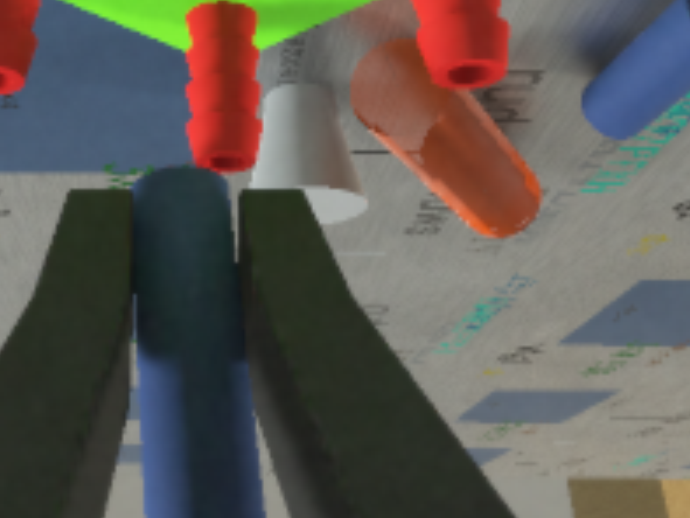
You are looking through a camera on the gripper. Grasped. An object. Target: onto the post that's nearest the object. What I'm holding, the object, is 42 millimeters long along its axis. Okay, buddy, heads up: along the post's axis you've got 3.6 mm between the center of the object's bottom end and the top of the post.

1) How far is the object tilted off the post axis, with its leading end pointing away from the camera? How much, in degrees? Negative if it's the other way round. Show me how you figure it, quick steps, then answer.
If it were straight, the object would be seen about 71° from end-on
It's seen about 64° from end-on
Its tail end leans 71 - 64 = 7° nearer to the camera, so its leading end points further from the camera
Answer: 7

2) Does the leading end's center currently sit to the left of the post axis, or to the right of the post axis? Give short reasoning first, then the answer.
Leading end at (178, 188), post at (225, 162)
Gap along the axis ≈ 3.6 mm
Pushed straight on, it lands at (178, 161)
Its miss has a component of 46.9 px to the left
Scale that way ≈ 7.5 px/mm
Offset = 46.9 / 7.5 = 6.3 mm
Answer: Left

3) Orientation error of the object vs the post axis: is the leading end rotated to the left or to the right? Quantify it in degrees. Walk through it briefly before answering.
Leading end at (178, 188)
30 mm back along its center line: (198, 431)
If it were straight, that would be at (179, 439)
The difference has a component of 19.3 px to the right
At about 8.69 px/mm, that's 19.3 / 8.69 = 2.2 mm
Its tail end leans asin(2.2 / 30) = 4° that way, so its leading end points to the left
Answer: Left, 4 deg
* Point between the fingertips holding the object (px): (185, 241)
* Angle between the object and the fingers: 37 deg
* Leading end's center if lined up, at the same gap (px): (226, 188)
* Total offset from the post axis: 6.3 mm
